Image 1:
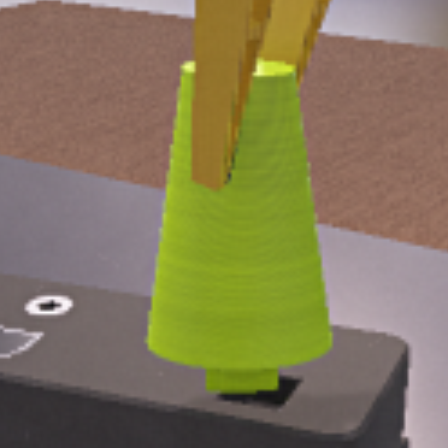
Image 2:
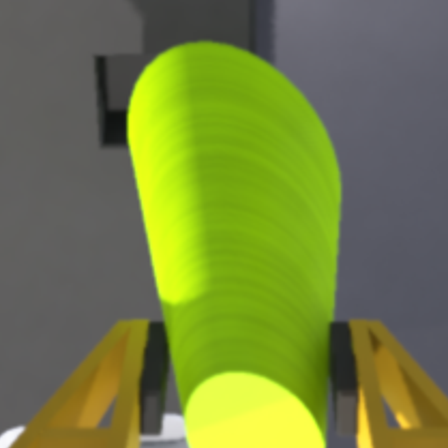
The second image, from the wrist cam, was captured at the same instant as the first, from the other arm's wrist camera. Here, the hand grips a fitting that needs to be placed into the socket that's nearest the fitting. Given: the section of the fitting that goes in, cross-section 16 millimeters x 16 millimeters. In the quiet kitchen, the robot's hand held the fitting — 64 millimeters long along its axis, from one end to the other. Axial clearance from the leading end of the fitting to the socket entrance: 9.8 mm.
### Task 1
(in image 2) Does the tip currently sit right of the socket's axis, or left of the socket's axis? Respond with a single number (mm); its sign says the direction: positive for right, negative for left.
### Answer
12
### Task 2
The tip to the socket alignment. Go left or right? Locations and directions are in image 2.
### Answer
Left
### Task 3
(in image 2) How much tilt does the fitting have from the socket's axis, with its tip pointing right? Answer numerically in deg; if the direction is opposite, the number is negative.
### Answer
0
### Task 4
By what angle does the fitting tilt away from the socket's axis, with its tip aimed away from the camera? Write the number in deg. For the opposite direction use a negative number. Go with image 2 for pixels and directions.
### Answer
2
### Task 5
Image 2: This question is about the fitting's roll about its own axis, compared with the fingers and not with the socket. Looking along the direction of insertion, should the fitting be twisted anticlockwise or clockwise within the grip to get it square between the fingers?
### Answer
clockwise
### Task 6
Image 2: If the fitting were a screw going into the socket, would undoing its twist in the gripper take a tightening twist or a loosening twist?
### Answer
It would take a tightening twist of 24 degrees.
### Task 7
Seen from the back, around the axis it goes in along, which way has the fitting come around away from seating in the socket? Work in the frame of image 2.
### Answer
Counterclockwise
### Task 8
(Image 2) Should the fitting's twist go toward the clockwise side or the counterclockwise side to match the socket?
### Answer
clockwise
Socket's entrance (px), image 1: [260, 388]
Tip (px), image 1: [240, 375]
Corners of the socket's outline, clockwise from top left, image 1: [242, 368], [301, 379], [279, 409], [217, 398]
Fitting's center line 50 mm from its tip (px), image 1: [239, 147]
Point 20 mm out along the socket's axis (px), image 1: [258, 312]
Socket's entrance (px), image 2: [152, 101]
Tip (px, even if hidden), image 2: [234, 133]
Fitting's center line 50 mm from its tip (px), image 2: [249, 355]
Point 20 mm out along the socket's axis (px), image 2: [151, 176]
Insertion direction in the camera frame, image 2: [-0.05, -0.55, 0.83]
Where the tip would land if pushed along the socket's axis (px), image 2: [231, 99]
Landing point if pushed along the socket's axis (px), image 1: [242, 412]
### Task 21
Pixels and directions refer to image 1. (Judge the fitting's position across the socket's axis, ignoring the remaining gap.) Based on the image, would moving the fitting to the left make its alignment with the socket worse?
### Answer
Yes
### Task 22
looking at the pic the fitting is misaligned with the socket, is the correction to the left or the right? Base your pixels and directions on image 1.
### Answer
to the right
